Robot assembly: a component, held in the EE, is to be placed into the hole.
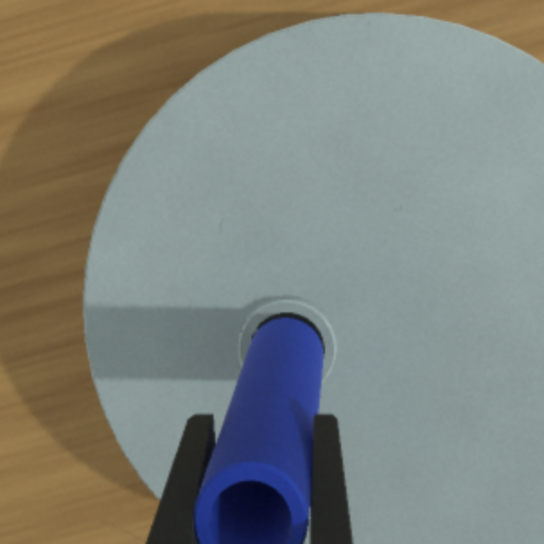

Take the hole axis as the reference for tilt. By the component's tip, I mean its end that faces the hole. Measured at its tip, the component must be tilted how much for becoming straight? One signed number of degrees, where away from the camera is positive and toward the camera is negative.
-2°
